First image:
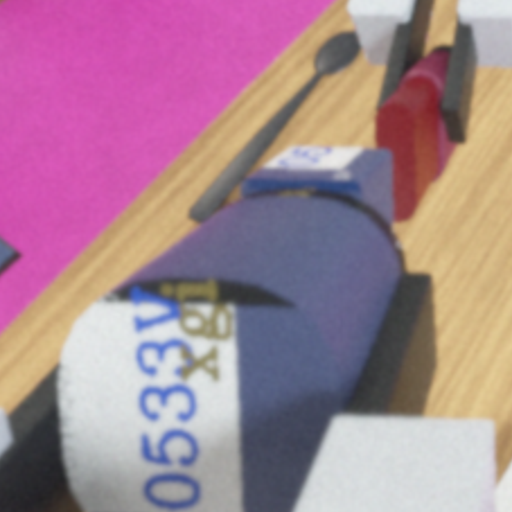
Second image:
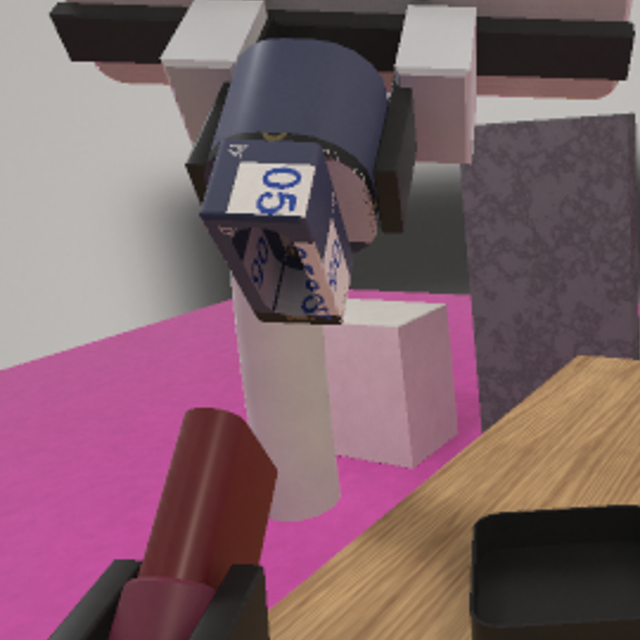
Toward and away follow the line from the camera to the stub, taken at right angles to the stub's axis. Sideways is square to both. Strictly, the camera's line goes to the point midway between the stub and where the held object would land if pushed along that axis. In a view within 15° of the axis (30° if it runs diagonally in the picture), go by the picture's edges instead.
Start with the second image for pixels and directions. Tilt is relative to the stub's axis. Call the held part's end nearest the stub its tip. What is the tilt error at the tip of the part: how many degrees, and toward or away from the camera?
3° away from the camera
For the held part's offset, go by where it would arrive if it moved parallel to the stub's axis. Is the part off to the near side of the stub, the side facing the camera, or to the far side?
far
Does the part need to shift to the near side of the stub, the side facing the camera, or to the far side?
near
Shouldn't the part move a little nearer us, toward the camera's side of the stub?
Yes
